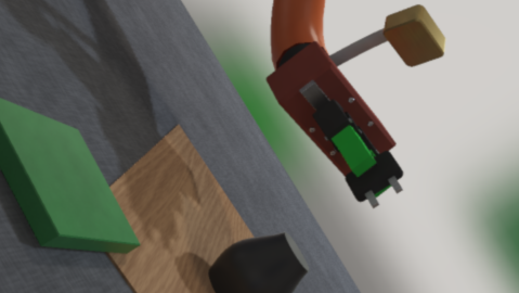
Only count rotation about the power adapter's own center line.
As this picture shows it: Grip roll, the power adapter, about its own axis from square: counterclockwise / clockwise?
clockwise

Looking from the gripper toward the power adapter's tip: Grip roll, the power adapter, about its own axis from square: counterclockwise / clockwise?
counterclockwise

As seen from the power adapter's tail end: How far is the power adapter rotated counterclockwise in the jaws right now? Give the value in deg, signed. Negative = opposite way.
7
